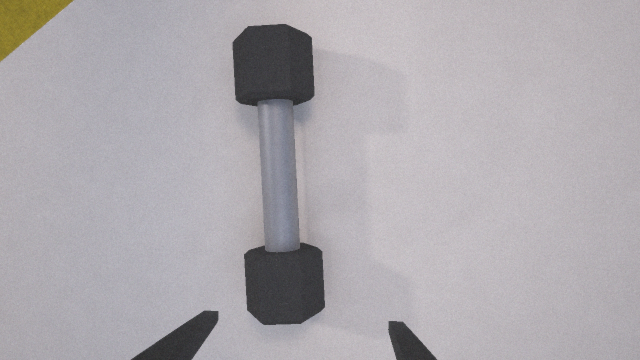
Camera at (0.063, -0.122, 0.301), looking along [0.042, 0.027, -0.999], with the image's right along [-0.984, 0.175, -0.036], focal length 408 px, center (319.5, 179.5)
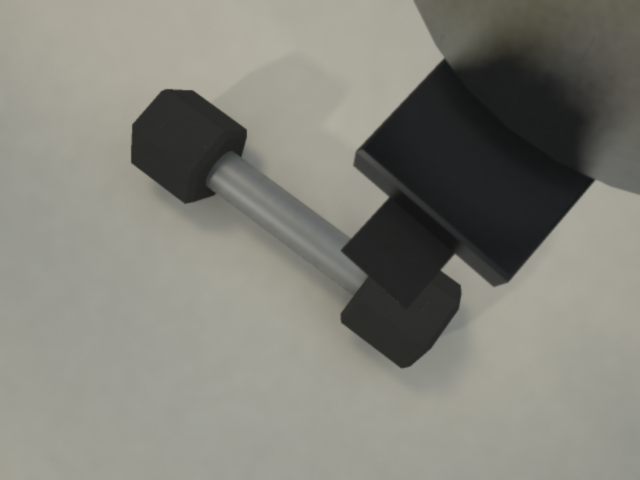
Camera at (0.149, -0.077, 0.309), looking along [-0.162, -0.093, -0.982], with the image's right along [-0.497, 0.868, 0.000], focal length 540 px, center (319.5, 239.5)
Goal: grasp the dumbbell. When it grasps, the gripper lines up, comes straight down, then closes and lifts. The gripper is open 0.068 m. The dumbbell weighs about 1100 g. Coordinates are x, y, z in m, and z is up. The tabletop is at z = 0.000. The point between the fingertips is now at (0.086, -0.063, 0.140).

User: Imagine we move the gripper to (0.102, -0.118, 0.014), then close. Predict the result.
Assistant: It's held firmly, and lifts cleanly.

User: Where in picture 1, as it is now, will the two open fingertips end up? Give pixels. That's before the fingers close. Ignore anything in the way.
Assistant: (233, 178) and (329, 182)
